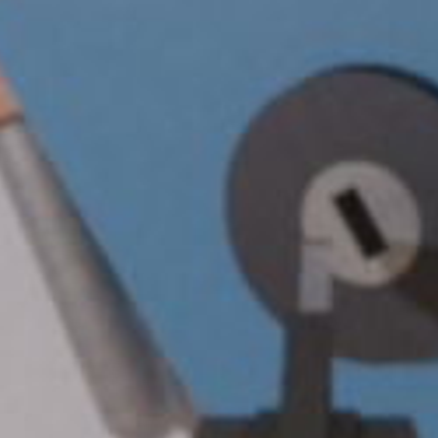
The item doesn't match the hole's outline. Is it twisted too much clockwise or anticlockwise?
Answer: clockwise

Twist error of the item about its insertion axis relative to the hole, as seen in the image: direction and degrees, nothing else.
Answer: clockwise 34°

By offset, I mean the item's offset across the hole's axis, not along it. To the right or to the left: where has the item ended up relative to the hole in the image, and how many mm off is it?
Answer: To the left, 1.5 mm

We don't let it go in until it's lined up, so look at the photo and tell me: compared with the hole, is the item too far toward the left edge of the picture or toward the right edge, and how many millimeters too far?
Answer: Toward the left edge, 1.5 mm

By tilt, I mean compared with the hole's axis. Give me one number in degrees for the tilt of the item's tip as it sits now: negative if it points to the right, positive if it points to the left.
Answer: +21°

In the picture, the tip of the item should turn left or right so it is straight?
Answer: right

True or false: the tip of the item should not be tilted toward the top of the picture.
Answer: True
